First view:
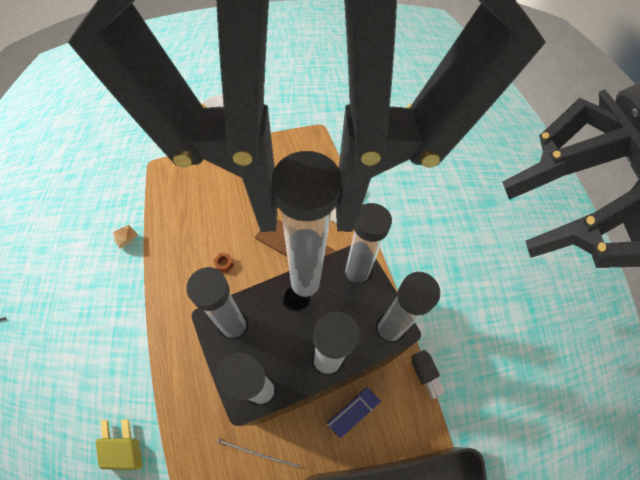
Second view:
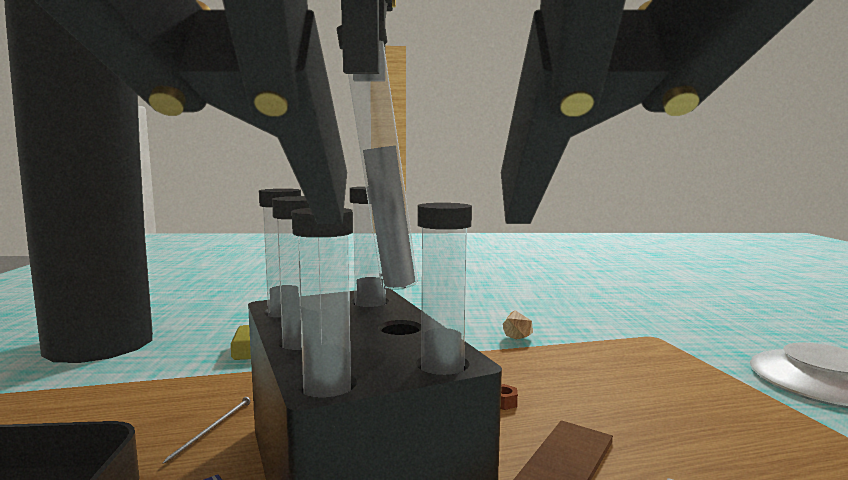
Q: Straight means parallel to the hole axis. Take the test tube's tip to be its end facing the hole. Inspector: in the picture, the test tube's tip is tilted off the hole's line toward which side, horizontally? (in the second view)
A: Right

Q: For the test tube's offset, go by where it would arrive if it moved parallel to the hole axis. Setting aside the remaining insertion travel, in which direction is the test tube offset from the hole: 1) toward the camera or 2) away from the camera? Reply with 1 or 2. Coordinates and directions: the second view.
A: 1

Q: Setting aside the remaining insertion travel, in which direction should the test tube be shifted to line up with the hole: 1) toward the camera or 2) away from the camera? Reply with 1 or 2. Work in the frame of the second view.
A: 2

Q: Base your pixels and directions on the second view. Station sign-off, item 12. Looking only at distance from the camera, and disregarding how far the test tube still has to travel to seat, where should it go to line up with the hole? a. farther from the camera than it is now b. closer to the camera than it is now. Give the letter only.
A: a
